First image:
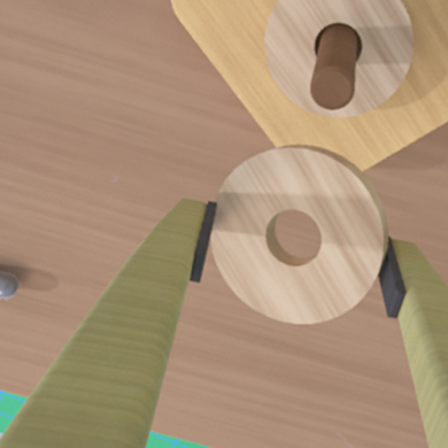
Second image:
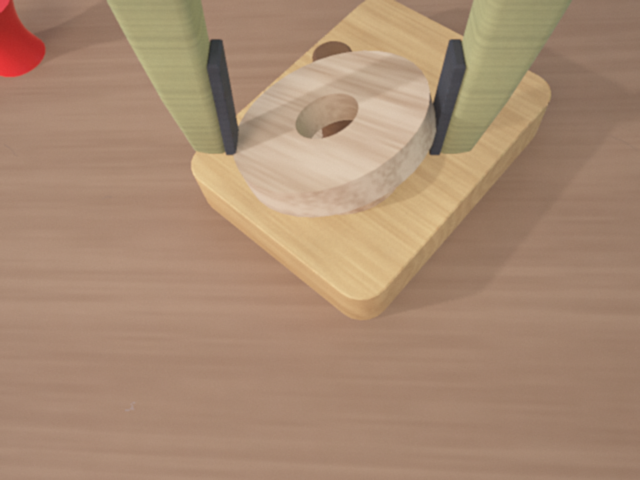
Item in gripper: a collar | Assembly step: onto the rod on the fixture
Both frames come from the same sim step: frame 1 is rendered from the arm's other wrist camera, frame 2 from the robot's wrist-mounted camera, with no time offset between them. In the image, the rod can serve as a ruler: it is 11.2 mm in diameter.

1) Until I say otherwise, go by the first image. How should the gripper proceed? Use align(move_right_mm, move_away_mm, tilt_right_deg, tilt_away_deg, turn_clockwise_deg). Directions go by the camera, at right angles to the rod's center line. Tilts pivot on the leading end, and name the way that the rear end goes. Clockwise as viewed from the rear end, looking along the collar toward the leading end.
align(2.0, -35.8, 13, 14, 0)
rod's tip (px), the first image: (332, 89)
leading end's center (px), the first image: (301, 230)
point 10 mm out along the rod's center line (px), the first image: (330, 103)
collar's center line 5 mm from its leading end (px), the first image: (296, 235)
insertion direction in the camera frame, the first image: [0.09, -0.47, 0.88]
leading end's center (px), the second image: (337, 141)
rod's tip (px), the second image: (332, 53)
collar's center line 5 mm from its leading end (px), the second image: (330, 125)
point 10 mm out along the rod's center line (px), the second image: (329, 24)
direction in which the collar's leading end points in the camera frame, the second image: [0.34, 0.60, 0.72]
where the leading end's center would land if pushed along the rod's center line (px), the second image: (339, 163)
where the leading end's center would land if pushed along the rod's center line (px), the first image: (304, 214)
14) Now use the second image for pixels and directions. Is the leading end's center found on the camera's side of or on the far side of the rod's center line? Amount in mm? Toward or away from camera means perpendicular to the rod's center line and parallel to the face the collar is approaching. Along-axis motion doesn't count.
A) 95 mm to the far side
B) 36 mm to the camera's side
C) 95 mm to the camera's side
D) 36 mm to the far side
B
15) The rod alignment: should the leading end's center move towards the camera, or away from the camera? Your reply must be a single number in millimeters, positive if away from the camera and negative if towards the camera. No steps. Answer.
36
